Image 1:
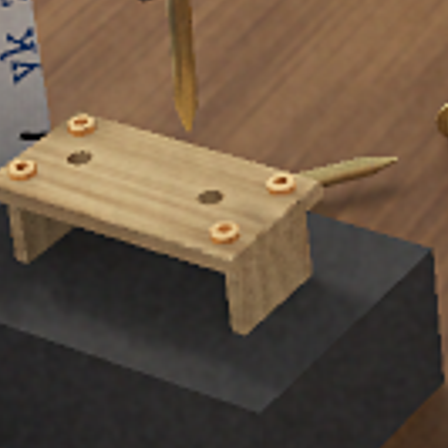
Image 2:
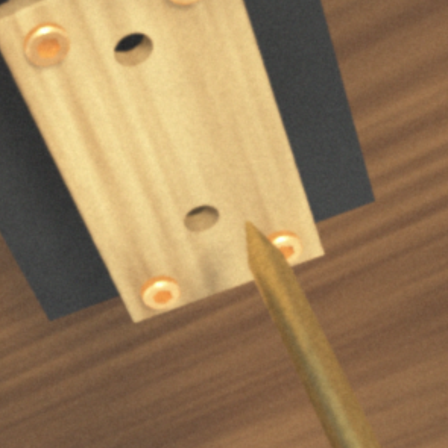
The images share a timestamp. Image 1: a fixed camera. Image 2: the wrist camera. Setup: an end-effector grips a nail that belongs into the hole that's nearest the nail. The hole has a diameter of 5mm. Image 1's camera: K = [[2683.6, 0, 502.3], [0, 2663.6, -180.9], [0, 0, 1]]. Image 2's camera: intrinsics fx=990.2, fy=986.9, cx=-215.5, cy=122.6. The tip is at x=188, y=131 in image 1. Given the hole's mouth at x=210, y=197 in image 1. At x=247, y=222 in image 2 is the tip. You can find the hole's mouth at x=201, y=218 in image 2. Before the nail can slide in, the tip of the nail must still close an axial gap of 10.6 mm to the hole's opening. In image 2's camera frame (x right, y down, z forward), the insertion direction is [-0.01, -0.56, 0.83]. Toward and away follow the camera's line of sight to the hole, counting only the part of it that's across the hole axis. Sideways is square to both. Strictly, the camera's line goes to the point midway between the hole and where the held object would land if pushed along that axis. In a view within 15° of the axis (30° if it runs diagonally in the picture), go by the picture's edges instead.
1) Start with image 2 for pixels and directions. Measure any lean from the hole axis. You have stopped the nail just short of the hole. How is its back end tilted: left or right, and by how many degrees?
Left, 5°

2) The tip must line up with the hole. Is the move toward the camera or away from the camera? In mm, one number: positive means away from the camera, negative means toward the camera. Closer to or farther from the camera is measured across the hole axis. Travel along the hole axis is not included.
6

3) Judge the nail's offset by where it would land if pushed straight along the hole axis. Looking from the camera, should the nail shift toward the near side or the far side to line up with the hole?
Far side

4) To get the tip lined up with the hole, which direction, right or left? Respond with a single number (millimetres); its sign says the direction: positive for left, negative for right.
5

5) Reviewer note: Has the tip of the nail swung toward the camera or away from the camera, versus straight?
The tip has swung 6° toward the camera.
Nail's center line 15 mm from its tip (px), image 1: x=183, y=69
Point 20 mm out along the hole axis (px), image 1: x=199, y=107
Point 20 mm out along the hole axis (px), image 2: x=258, y=318
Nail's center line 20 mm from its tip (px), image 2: x=309, y=350
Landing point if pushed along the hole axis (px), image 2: x=217, y=173
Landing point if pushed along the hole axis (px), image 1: x=194, y=178
